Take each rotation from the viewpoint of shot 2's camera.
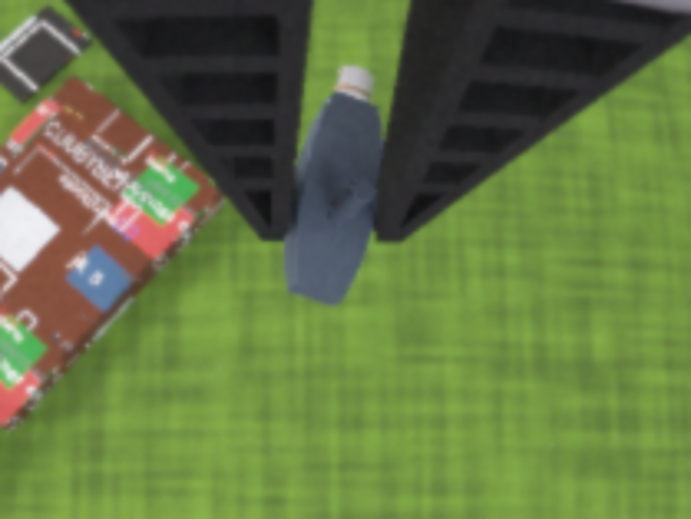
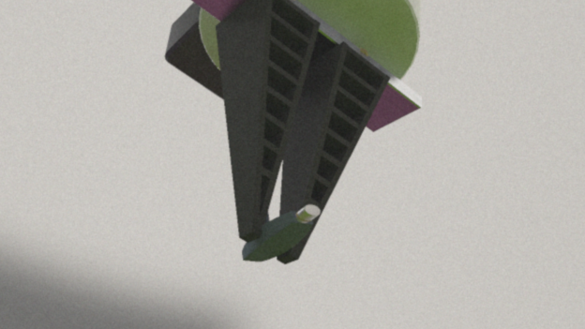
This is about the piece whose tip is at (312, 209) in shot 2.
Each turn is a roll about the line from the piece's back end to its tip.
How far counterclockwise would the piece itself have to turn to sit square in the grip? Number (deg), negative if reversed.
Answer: -18

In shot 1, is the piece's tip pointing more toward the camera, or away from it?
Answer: Away

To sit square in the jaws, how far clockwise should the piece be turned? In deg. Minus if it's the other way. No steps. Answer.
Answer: +18

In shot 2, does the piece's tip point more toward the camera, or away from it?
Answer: Toward
